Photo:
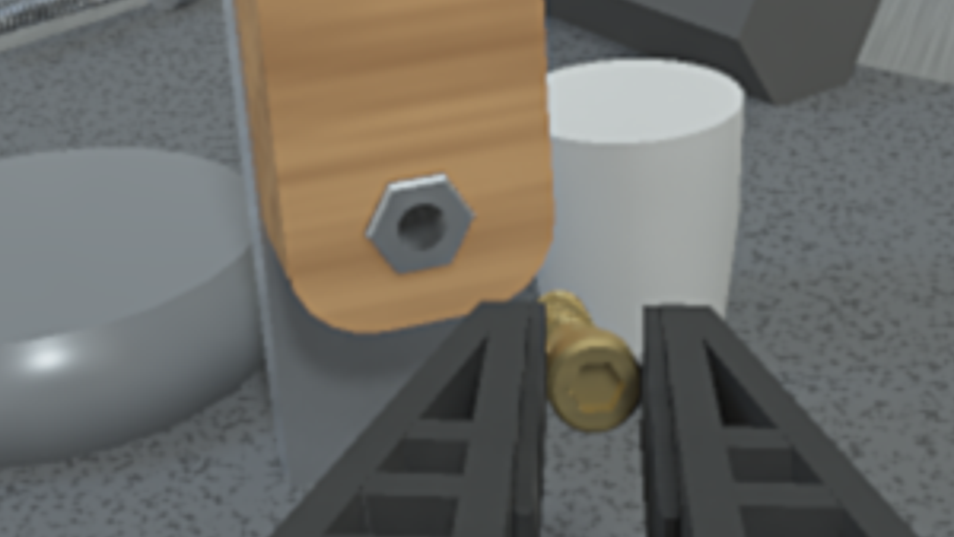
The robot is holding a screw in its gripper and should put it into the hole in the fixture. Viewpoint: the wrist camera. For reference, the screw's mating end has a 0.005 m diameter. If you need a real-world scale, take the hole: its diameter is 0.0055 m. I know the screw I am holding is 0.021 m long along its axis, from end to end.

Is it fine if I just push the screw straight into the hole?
No. Tilt the screw's rear end 11° right and 11° down in the image, pivoting on its tip. Shift the screw 3.6 mm left and 4.6 mm down in the image. Then slide it straight in.
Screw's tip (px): (558, 316)
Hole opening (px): (422, 227)
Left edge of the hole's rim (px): (397, 230)
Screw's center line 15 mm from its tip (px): (585, 366)
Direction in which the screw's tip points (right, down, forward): [-0.10, -0.14, 0.98]
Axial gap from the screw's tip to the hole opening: 32.8 mm
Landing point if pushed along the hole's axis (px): (454, 183)
